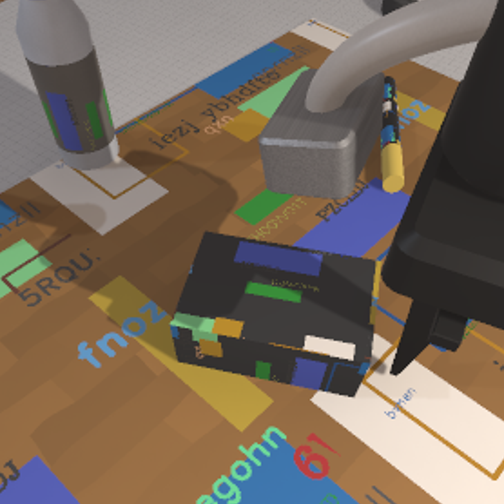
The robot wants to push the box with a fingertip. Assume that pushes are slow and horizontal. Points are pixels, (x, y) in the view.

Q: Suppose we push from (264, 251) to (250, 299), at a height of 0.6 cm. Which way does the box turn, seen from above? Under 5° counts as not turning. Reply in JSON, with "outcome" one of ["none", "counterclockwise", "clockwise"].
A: {"outcome": "counterclockwise"}
